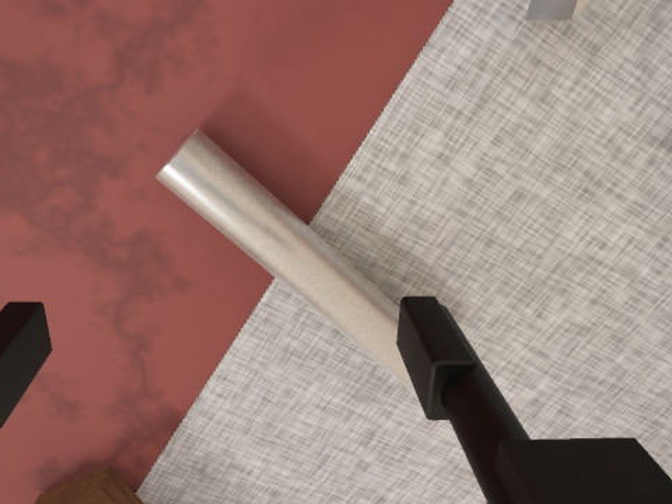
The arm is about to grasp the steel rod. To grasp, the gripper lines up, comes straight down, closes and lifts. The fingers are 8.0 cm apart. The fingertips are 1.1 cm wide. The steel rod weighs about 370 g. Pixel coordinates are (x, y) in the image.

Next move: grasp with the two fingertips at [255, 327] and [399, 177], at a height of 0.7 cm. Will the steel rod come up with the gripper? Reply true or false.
true
